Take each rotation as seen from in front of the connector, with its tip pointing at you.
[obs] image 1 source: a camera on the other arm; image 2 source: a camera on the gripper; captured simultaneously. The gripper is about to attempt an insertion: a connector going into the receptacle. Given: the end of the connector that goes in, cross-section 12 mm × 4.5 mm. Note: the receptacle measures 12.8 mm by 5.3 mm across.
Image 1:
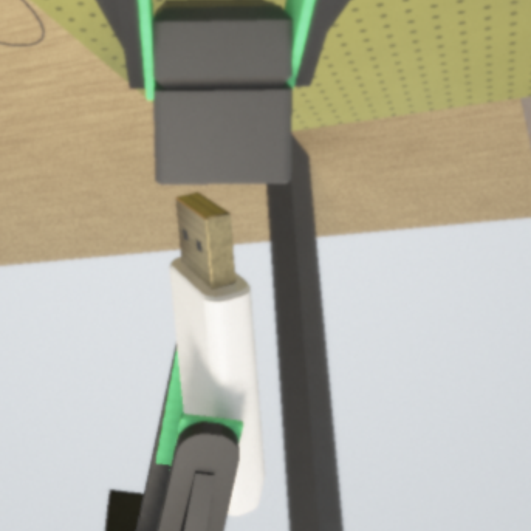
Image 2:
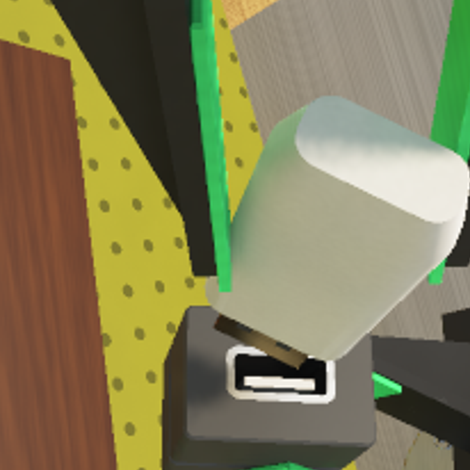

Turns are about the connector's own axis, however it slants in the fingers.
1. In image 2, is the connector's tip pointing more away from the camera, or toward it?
away

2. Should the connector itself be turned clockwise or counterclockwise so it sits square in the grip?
clockwise
